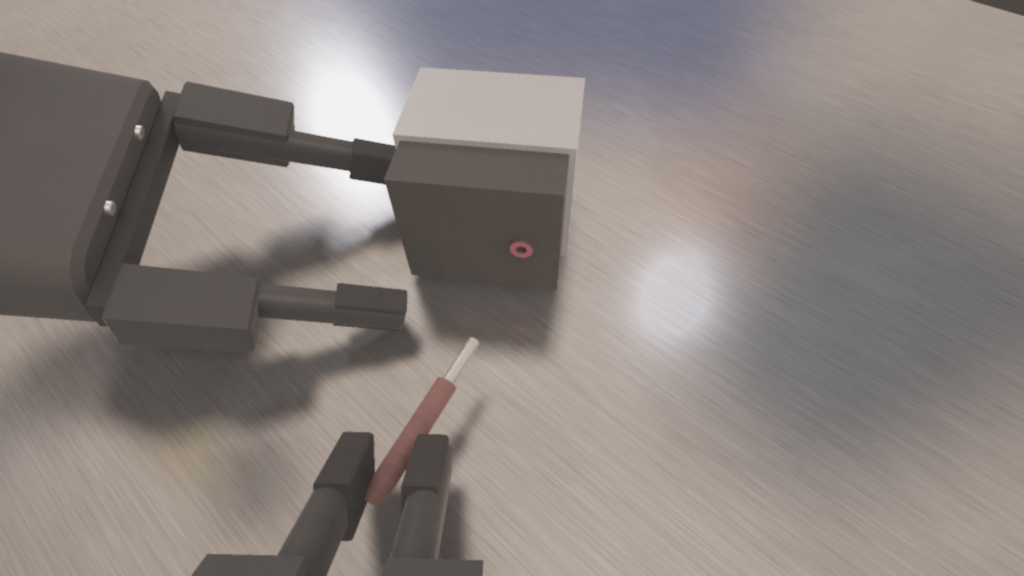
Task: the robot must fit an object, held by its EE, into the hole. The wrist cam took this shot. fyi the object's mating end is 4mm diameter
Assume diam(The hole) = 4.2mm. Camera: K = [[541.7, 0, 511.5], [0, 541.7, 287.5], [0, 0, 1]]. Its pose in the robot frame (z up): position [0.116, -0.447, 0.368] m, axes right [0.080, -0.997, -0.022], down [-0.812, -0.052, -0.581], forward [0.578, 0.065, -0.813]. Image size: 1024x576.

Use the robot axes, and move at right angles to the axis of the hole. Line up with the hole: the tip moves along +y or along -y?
-y
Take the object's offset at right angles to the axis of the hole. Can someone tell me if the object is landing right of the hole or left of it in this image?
It's landing left of it.
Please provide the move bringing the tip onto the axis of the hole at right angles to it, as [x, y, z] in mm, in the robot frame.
[-0.7, -10.6, 4.1]
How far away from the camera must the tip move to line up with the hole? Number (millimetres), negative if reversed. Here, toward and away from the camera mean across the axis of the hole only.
-5.7
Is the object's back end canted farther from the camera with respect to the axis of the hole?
yes
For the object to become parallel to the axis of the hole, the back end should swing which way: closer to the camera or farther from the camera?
closer
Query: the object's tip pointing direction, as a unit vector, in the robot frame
[0.92, -0.39, 0.01]
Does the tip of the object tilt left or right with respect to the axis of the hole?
right
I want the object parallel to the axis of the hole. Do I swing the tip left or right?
left
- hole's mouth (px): (521, 250)
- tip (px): (474, 339)
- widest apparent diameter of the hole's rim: 11 px
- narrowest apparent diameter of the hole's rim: 7 px
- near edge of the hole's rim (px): (521, 246)
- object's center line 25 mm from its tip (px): (435, 401)
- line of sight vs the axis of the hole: 50.9°
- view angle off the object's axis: 66.9°
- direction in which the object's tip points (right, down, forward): [0.47, -0.73, 0.50]
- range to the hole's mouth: 19.9 cm
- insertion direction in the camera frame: [0.15, -0.81, 0.57]
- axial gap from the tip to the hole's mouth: 37.2 mm
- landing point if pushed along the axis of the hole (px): (493, 254)
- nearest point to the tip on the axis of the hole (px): (505, 337)
